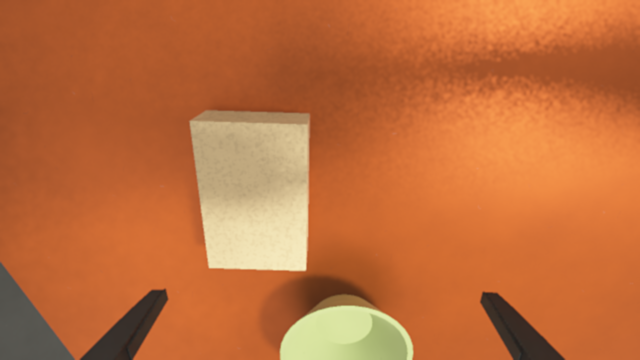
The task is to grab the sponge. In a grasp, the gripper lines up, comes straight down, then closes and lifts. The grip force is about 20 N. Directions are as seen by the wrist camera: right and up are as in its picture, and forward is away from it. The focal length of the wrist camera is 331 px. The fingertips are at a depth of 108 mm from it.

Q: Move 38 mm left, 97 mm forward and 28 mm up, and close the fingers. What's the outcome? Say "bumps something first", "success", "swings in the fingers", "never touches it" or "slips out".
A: success

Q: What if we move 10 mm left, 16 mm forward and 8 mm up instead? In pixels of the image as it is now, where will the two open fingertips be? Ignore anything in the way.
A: (158, 258) and (432, 260)

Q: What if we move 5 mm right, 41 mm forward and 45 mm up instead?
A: (220, 162) and (446, 163)

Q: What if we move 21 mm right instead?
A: (231, 293) and (545, 296)

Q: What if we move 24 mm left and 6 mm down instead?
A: (95, 312) and (408, 315)
